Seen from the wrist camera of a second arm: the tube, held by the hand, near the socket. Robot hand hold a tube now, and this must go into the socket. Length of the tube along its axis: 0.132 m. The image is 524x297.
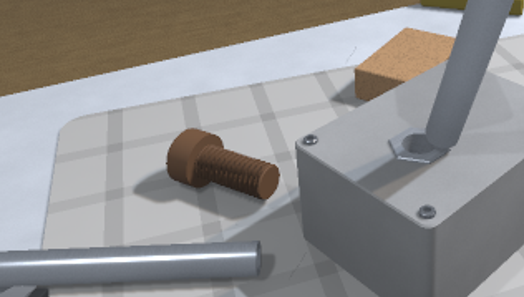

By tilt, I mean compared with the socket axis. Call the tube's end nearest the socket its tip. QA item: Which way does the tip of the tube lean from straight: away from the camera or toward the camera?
The tip leans 18° away from the camera.
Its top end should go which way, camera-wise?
Away from the camera.
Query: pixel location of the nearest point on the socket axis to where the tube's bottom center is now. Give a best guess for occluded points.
(419, 131)
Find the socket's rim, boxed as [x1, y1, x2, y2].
[401, 133, 437, 153]
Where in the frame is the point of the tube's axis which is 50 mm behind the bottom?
(476, 39)
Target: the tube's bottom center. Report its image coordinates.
(441, 134)
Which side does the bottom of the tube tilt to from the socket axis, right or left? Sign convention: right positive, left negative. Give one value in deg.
-11
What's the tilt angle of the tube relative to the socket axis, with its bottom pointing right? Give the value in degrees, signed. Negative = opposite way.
-11
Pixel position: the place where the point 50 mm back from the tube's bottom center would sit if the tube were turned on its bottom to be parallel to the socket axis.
(445, 9)
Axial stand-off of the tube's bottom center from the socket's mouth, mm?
5.4 mm
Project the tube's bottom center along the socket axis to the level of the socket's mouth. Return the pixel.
(441, 146)
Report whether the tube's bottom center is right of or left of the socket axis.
right
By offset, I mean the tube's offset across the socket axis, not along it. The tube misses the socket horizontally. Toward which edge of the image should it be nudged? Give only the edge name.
left
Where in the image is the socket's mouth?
(419, 143)
